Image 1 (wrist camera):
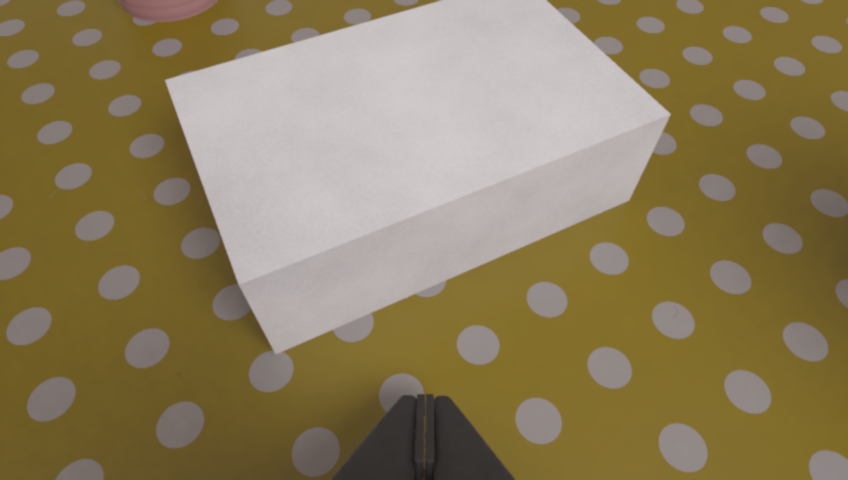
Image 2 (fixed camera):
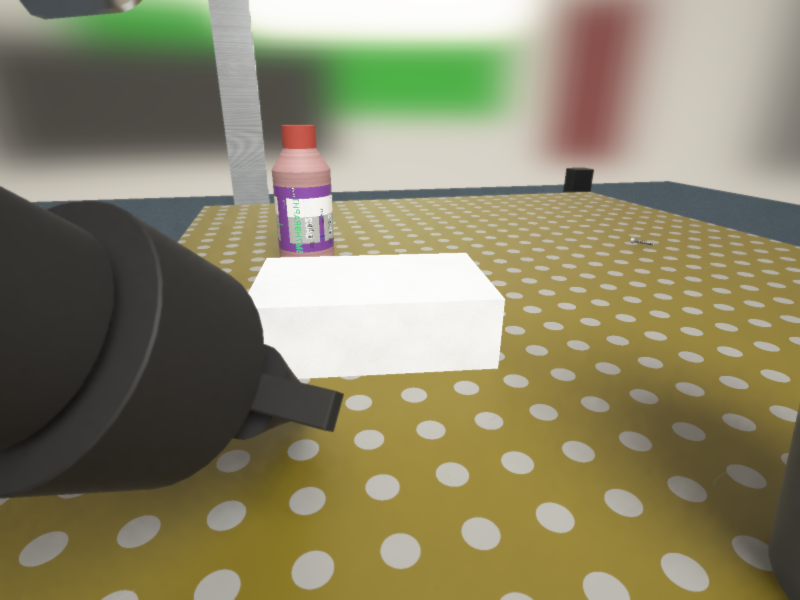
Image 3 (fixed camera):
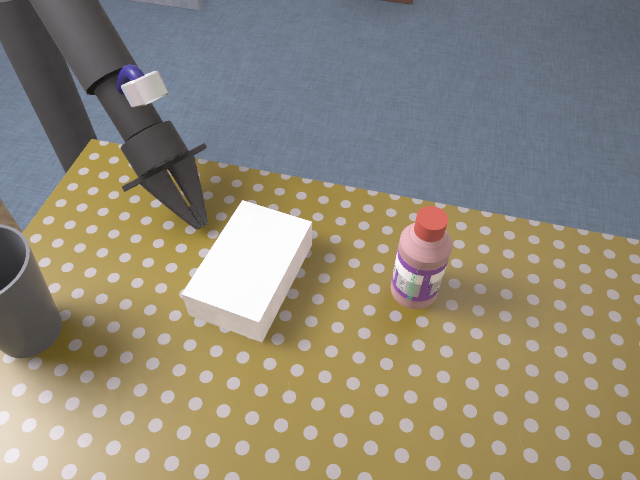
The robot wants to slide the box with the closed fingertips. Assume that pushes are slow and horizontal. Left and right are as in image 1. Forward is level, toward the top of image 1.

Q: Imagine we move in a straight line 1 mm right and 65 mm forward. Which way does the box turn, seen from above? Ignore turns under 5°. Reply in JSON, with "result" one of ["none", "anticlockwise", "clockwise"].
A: {"result": "none"}
